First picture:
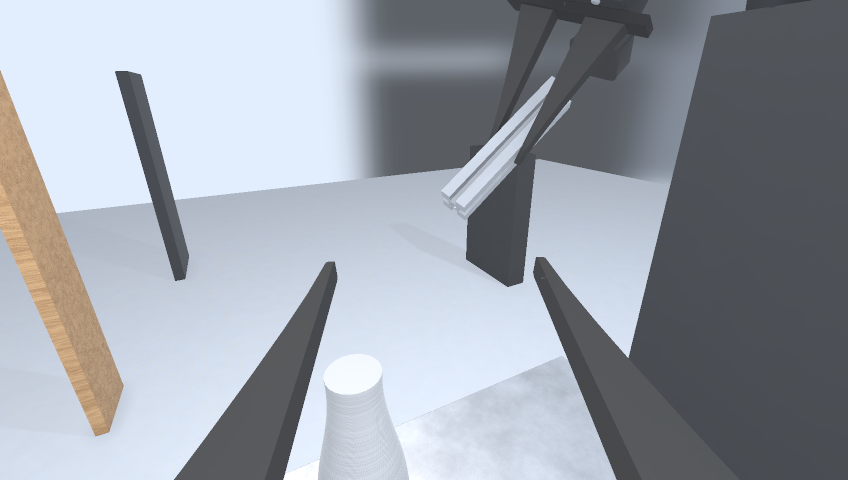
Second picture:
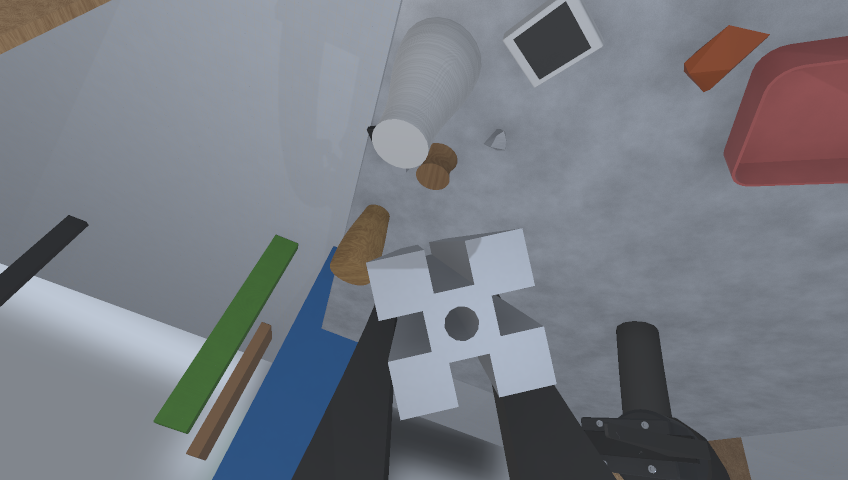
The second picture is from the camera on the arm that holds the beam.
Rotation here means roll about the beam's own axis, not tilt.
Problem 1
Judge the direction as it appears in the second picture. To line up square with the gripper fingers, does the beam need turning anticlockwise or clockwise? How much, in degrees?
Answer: clockwise, 11°

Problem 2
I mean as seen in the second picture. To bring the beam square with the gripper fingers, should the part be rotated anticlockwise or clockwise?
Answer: clockwise

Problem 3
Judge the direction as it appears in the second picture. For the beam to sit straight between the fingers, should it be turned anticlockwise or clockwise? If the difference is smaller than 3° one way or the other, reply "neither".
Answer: clockwise

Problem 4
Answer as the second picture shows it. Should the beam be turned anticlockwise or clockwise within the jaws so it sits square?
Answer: clockwise
